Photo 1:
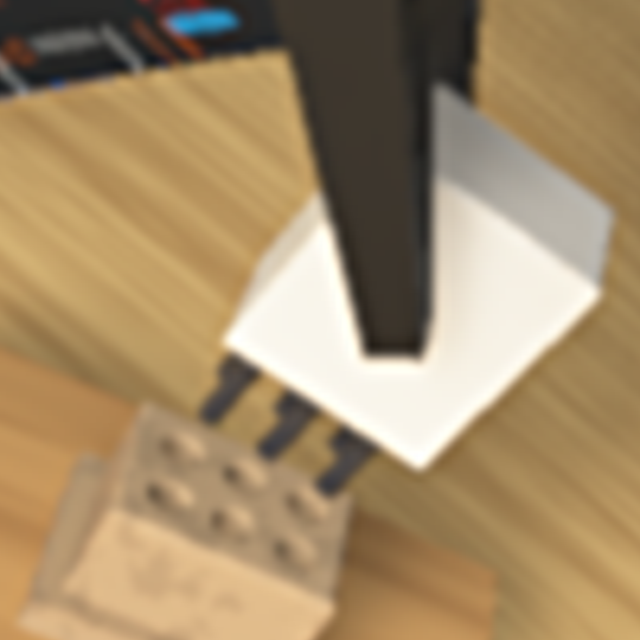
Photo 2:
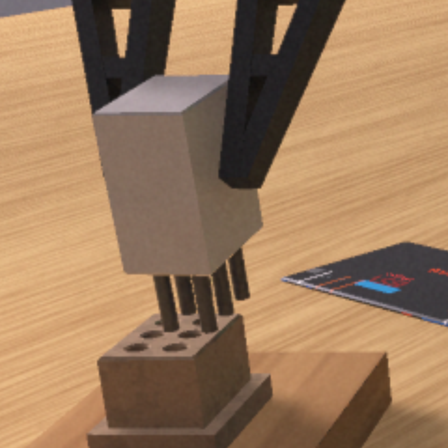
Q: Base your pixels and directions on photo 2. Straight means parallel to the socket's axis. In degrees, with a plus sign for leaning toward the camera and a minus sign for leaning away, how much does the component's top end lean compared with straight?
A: +5°

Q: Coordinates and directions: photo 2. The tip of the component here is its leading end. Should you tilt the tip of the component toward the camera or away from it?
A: toward

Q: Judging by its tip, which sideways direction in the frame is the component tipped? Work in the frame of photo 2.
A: Right

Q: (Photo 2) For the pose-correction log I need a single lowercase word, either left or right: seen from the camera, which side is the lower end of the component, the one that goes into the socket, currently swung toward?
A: right

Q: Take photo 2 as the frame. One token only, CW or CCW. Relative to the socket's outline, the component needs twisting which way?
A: CCW

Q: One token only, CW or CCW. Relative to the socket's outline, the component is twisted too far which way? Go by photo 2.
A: CW

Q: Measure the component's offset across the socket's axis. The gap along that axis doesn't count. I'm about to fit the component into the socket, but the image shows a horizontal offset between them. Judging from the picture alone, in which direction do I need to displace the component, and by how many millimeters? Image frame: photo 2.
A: Left, 4.7 mm.

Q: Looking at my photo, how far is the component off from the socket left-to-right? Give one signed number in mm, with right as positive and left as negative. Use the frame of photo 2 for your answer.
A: +4.7 mm

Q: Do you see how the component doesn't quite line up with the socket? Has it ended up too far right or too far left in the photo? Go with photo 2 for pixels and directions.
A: It's ended up too far right.

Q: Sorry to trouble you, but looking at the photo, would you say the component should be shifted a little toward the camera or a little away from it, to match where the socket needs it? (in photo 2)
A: away

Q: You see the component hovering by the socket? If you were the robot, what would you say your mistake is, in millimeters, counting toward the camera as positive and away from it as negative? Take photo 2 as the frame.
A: +2.6 mm
